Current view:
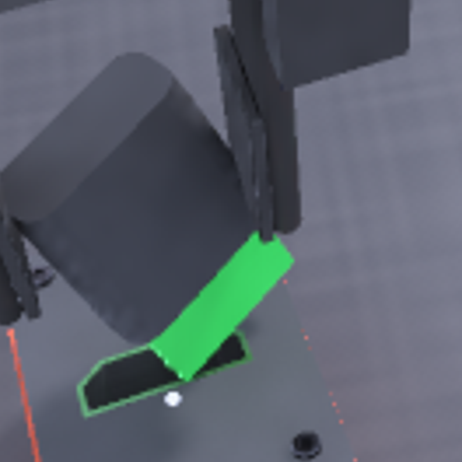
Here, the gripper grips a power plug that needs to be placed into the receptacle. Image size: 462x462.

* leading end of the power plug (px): (227,309)
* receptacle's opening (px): (162,365)
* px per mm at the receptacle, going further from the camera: 5.3
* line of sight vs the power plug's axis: 40°
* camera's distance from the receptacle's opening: 23.9 cm
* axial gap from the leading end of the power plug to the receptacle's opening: 5 mm
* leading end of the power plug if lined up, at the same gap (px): (156,342)
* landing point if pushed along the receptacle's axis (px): (232,332)
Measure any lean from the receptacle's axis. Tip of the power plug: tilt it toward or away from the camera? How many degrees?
Toward, 5°
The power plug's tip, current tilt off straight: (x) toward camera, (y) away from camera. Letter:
y
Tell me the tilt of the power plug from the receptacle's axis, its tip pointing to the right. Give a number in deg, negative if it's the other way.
16
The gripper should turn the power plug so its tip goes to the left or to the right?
So the tip goes to the left.
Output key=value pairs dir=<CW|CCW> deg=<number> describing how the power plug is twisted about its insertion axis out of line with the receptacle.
dir=CCW deg=25
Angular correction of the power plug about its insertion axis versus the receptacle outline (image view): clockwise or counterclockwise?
clockwise
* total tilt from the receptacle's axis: 17°
